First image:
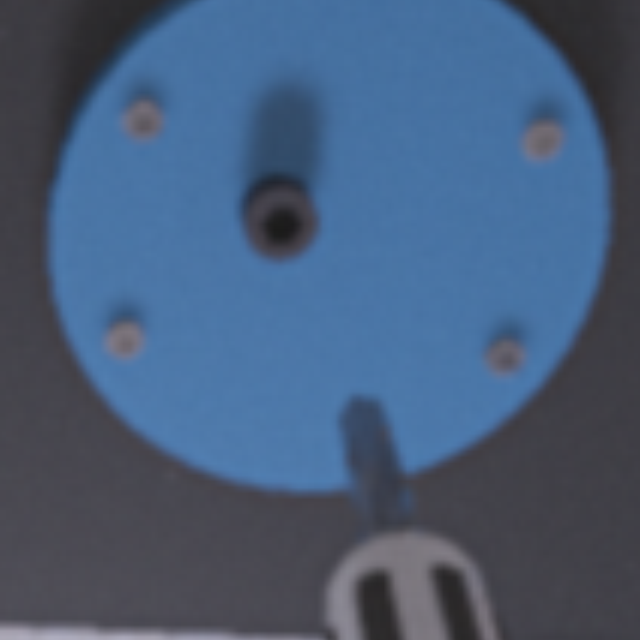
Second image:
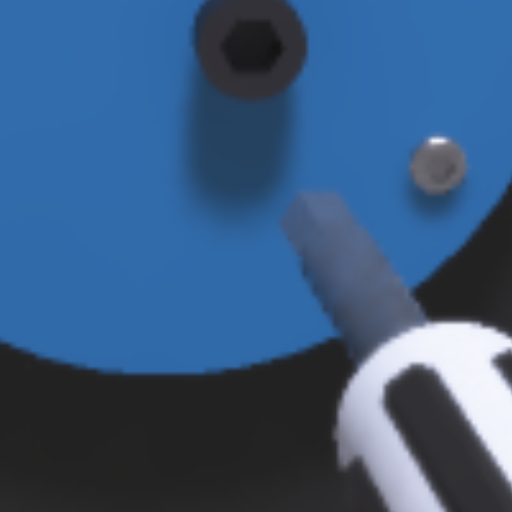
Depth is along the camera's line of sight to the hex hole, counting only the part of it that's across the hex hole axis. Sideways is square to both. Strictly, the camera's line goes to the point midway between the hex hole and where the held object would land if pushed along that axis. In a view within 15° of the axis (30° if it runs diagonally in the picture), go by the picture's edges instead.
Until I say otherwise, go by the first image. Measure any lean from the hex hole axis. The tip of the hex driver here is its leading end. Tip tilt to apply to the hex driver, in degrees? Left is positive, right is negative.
+3°
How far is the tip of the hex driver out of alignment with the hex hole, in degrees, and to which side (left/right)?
3 degrees, right
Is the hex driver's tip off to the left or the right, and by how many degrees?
The right, 3°
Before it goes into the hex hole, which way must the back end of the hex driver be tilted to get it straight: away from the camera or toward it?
The back end must be tilted 3° away from the camera.
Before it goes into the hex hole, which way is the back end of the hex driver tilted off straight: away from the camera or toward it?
The back end is tilted 3° toward the camera.
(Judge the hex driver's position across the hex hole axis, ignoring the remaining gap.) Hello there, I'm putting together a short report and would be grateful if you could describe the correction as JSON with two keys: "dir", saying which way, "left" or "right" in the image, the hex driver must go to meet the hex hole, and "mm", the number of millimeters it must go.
{"dir": "left", "mm": 1}
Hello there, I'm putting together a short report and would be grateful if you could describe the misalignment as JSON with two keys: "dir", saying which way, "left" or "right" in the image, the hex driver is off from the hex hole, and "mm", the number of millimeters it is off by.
{"dir": "right", "mm": 1}
